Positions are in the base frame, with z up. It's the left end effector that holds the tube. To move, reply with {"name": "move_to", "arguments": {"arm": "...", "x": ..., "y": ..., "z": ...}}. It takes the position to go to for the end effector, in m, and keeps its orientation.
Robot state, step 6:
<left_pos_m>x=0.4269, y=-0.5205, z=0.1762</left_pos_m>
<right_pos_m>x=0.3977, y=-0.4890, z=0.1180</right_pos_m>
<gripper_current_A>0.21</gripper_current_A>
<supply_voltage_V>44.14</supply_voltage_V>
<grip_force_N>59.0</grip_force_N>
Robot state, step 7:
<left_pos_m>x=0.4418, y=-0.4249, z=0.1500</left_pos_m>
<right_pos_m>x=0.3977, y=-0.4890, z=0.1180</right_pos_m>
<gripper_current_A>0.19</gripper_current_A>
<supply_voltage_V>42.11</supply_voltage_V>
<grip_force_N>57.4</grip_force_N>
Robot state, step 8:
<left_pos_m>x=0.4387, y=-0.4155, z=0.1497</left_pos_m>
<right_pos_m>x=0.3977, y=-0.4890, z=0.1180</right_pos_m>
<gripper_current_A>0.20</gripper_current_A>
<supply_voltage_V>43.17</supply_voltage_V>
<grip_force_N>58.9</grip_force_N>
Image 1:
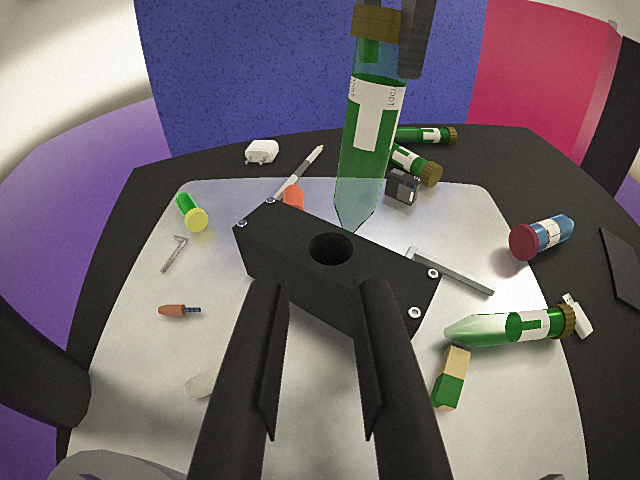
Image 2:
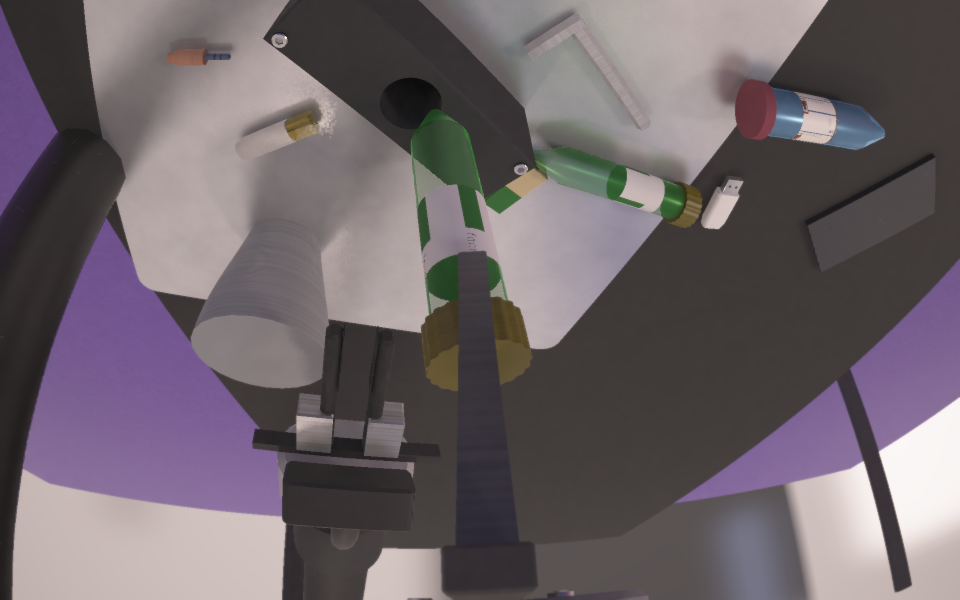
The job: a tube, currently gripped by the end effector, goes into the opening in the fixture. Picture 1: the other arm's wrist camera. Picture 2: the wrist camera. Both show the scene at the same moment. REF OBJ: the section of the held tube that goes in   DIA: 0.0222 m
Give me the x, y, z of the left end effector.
x=0.4387, y=-0.4155, z=0.1497
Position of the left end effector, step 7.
x=0.4418, y=-0.4249, z=0.1500
